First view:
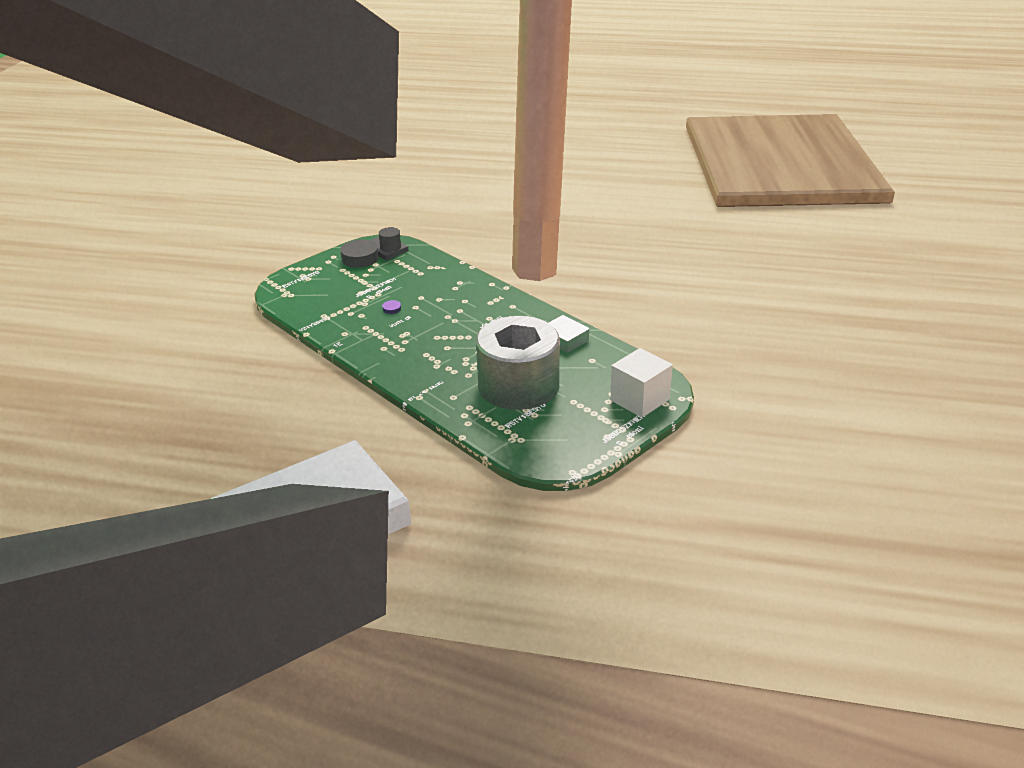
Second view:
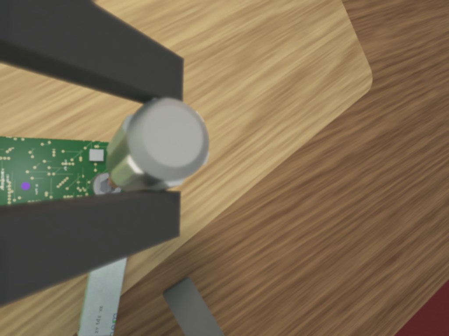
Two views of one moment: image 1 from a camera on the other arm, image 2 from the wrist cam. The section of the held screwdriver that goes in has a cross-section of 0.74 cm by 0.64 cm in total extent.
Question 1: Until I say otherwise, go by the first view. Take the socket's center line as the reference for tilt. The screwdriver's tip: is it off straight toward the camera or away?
Toward, by 7.8°.
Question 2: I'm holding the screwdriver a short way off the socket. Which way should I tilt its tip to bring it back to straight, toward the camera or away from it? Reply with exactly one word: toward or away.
away
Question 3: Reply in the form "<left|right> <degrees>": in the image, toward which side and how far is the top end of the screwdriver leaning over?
right 3.0
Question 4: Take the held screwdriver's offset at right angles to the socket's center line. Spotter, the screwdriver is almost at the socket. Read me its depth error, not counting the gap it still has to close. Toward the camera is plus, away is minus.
-1 mm
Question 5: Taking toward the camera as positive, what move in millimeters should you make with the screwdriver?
1 mm
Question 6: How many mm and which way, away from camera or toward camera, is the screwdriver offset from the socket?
1 mm away from the camera.
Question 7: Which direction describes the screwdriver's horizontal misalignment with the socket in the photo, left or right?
Right
